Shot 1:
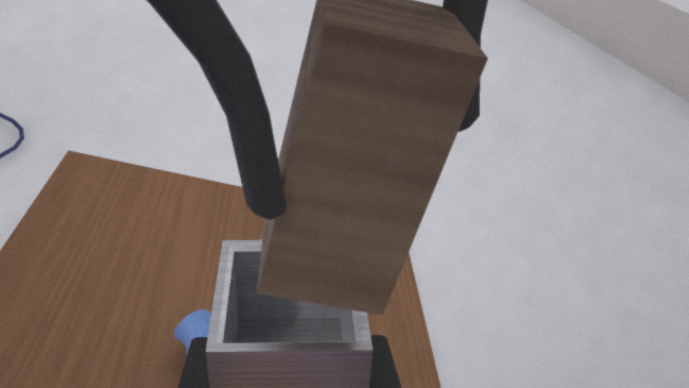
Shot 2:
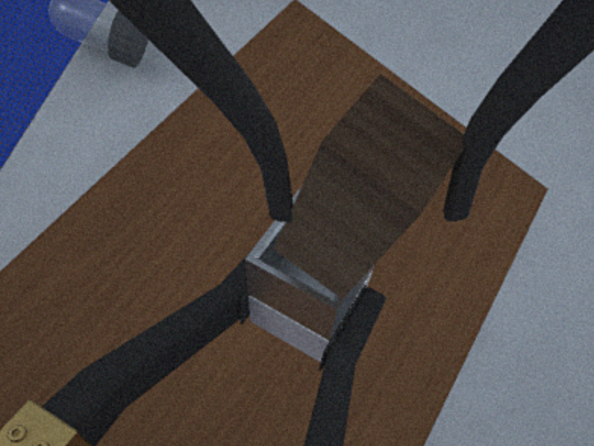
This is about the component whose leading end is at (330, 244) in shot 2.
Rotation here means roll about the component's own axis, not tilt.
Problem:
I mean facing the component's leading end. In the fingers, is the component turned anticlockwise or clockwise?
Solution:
anticlockwise
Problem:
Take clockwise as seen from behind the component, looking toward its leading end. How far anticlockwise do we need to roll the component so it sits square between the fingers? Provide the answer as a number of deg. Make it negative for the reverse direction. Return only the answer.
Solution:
32
